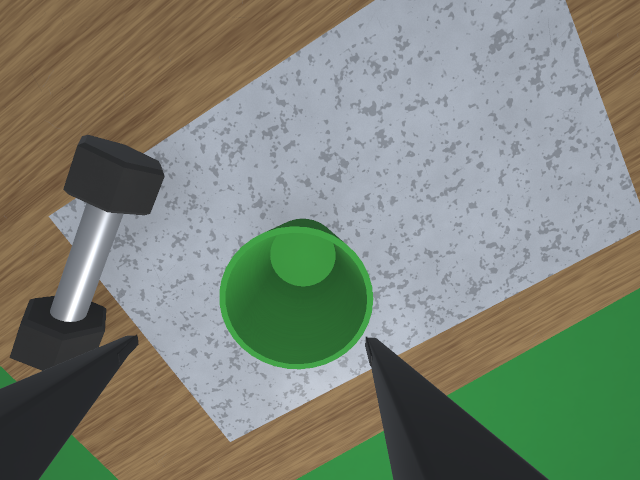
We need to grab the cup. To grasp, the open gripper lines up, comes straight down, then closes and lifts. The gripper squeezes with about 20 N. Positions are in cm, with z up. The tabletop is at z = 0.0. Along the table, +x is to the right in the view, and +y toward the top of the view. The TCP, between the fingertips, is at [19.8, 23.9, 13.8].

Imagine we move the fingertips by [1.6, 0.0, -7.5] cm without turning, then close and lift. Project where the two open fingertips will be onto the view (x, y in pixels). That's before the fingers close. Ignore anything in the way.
[220, 279] and [373, 281]

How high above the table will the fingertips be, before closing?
6.3 cm

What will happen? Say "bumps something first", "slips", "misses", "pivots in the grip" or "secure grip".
secure grip

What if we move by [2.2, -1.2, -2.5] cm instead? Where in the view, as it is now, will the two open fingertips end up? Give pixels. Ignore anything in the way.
[208, 334] and [399, 336]

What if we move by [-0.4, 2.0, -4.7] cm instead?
[169, 263] and [348, 265]

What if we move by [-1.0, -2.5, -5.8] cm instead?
[174, 327] and [335, 328]

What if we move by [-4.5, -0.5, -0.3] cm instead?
[42, 347] and [265, 349]

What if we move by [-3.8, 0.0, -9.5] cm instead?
[152, 269] and [293, 271]

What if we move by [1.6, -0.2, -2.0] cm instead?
[190, 321] and [390, 323]

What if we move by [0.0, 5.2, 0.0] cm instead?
[121, 224] and [369, 227]

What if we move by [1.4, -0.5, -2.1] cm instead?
[188, 325] and [387, 327]
